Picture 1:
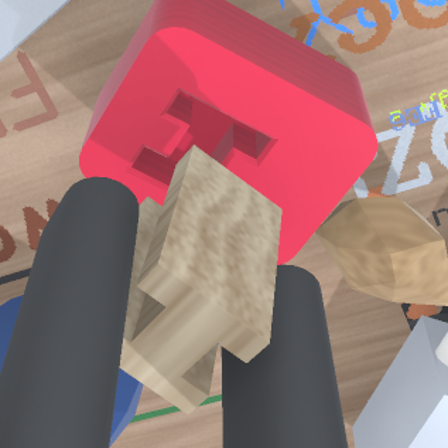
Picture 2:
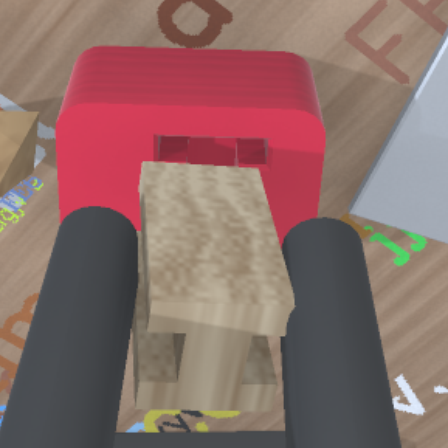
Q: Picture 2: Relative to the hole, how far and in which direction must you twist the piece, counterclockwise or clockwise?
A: Twist it 7° counterclockwise.
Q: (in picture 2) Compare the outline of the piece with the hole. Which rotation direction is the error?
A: Clockwise
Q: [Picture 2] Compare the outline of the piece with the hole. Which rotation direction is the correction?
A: Counterclockwise
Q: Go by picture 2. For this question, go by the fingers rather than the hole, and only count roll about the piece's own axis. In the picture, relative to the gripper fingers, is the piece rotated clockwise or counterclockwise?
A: It's rotated clockwise.
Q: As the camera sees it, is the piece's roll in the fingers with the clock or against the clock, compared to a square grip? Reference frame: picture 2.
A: with the clock
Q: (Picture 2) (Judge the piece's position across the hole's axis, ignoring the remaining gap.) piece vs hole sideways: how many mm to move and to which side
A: 3.4 mm, right
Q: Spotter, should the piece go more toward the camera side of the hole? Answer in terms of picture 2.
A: No
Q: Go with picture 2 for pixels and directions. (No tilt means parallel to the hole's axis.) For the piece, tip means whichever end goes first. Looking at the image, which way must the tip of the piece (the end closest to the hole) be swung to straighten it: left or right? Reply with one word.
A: right
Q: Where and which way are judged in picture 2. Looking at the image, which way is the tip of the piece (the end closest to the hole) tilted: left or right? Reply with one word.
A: left
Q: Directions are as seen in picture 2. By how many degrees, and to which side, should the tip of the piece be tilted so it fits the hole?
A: 6° to the right
